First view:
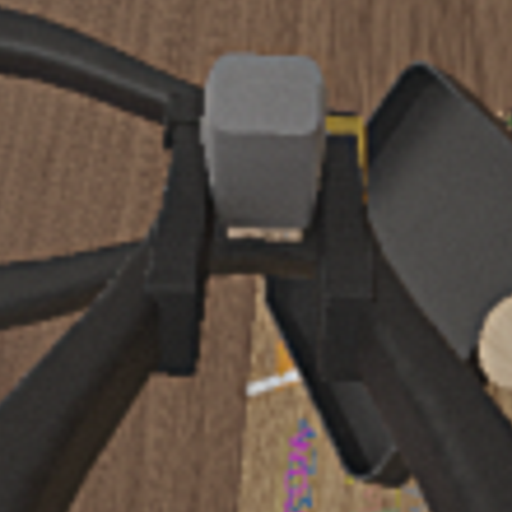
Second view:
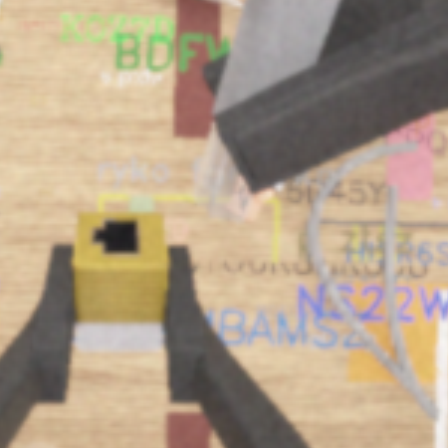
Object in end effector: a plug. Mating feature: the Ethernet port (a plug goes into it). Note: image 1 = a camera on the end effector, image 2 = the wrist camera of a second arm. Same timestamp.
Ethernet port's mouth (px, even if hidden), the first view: (313, 159)
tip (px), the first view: (265, 219)
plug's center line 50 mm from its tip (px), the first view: (265, 110)
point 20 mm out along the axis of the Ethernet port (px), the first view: (319, 104)
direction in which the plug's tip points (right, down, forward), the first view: [-0.01, 0.33, 0.94]
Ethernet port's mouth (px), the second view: (120, 236)
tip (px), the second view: (222, 203)
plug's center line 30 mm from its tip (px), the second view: (272, 51)
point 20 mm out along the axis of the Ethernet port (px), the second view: (122, 152)
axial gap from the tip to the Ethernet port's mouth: 14 mm
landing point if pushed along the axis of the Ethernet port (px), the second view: (215, 262)
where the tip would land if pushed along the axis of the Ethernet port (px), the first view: (264, 252)
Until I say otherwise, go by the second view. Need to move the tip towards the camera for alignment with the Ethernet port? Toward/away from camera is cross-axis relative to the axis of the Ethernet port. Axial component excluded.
no
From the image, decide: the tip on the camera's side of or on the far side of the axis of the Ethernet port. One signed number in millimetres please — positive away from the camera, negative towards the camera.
-7
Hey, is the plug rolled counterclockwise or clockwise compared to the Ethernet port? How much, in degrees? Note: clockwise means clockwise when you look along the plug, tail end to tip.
clockwise, 1°
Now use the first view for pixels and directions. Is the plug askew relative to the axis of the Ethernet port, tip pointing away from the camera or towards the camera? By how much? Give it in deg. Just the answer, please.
away, 10°
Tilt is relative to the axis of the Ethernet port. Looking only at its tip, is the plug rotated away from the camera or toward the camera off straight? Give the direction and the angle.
Away from the camera, 10°
